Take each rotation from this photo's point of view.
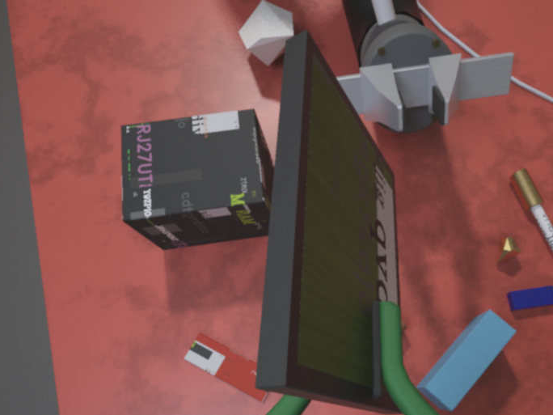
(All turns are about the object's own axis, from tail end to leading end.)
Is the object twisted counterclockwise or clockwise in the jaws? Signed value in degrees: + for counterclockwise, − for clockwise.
25.8
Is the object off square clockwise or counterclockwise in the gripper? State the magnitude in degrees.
counterclockwise, 25.8 degrees
